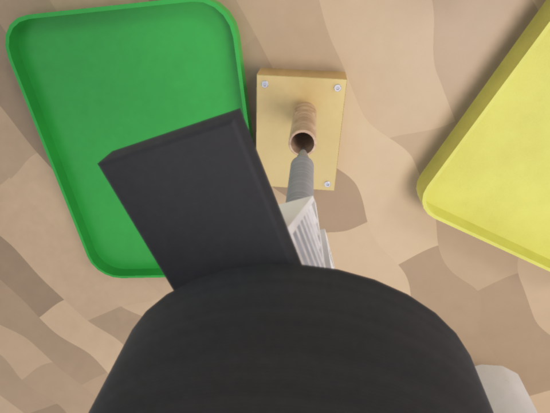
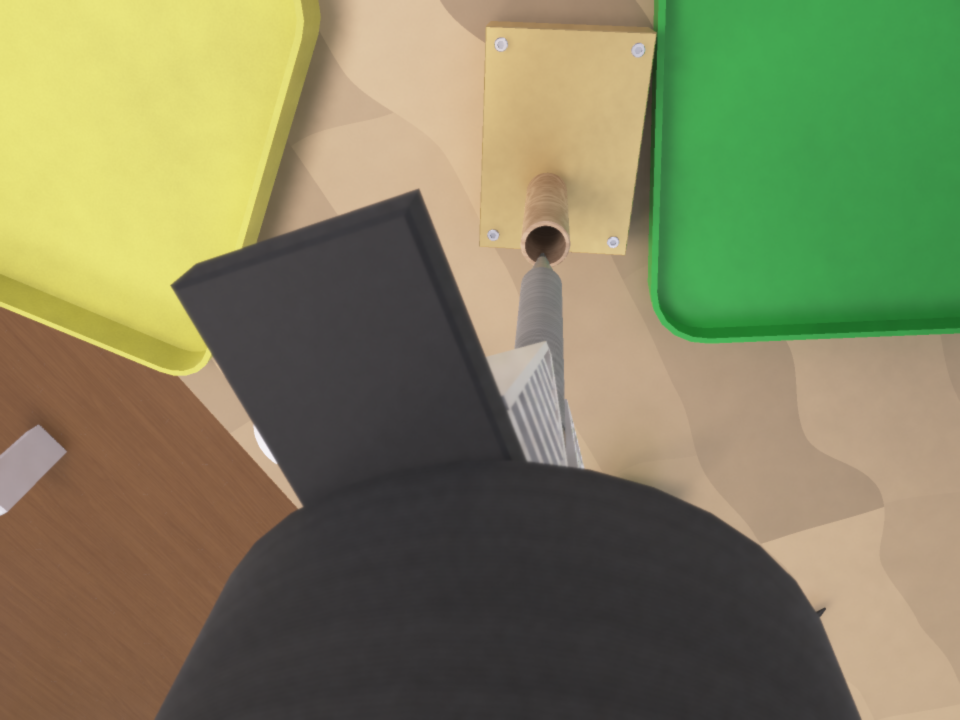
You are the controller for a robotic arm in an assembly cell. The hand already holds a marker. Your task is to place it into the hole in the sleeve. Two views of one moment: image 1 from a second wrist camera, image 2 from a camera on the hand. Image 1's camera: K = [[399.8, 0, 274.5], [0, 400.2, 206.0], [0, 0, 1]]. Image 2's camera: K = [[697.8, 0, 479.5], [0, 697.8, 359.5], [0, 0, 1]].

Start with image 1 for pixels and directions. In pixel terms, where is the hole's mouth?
(302, 143)

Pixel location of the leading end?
(303, 148)

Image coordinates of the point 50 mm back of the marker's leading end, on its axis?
(300, 192)

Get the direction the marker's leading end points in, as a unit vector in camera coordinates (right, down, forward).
[0.09, -0.49, 0.87]

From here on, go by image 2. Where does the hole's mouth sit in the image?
(545, 245)

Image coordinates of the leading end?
(542, 254)

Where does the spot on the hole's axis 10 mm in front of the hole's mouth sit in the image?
(545, 257)

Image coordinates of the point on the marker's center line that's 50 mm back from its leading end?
(539, 331)

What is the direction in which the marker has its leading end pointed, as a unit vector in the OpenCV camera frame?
[0.09, -0.49, 0.87]

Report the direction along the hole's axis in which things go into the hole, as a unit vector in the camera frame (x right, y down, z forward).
[0.09, -0.49, 0.87]

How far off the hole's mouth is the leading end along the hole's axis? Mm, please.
7.2 mm

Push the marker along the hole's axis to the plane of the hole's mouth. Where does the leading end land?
(542, 246)

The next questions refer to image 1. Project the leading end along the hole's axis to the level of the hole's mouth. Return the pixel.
(303, 143)

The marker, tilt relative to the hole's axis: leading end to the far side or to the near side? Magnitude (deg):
0°

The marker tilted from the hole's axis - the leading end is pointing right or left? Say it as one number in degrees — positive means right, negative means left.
0
